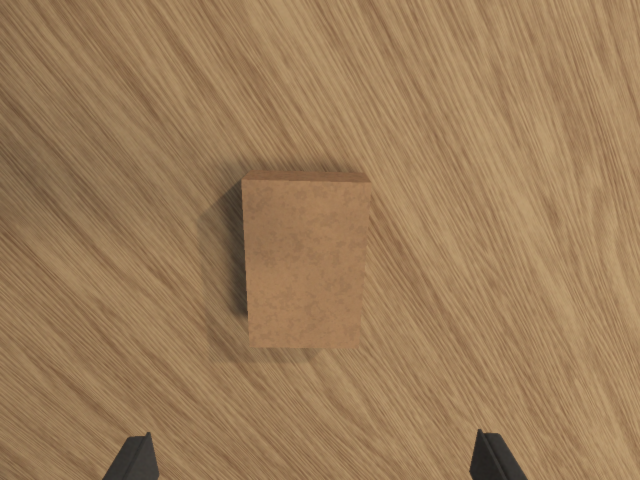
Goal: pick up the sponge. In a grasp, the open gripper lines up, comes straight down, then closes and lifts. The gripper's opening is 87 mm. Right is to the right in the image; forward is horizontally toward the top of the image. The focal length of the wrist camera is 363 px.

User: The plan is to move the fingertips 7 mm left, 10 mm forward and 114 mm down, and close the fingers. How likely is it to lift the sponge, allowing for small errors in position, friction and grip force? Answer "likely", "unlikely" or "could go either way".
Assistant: likely
